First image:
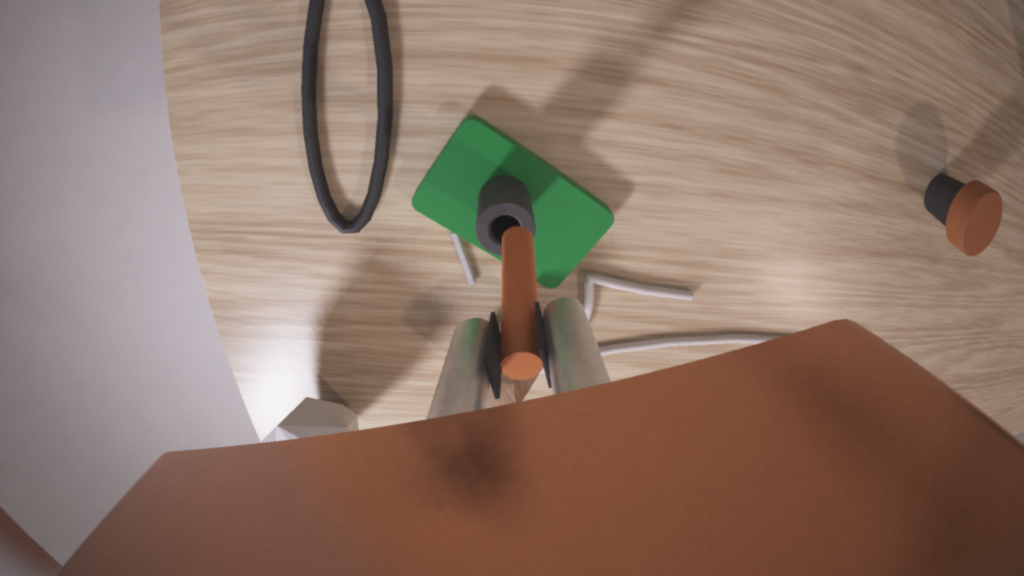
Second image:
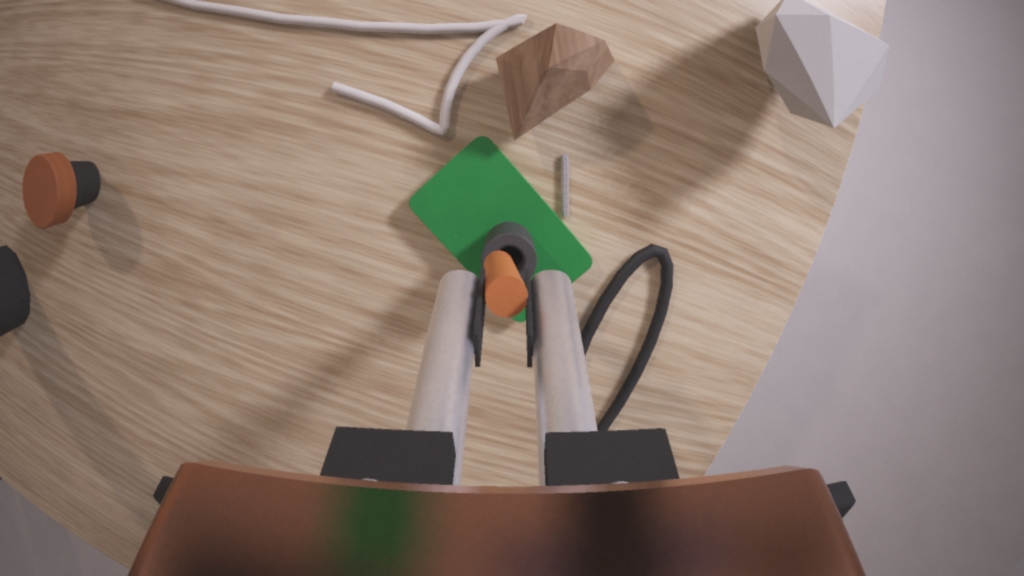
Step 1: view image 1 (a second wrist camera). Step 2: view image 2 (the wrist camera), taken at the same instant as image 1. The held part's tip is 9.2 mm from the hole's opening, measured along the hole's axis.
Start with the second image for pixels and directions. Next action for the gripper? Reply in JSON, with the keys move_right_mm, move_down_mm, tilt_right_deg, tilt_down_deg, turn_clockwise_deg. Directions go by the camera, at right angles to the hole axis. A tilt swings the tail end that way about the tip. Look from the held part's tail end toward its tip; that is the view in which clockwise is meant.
{"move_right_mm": 4.3, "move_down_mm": 0.5, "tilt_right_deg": -3, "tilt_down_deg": 6, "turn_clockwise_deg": 0}
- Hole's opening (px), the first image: (505, 230)
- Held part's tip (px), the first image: (517, 239)
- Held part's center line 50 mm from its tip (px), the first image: (520, 333)
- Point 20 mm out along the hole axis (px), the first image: (507, 254)
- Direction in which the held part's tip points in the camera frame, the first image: [-0.01, -0.64, 0.77]
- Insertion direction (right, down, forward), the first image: [-0.04, -0.55, 0.83]
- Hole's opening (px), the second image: (509, 260)
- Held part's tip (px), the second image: (498, 265)
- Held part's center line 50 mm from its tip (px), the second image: (504, 288)
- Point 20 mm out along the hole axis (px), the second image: (509, 273)
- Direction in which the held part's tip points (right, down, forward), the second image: [-0.07, -0.19, 0.98]
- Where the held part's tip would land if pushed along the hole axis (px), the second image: (498, 259)
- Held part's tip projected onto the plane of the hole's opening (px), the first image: (516, 228)
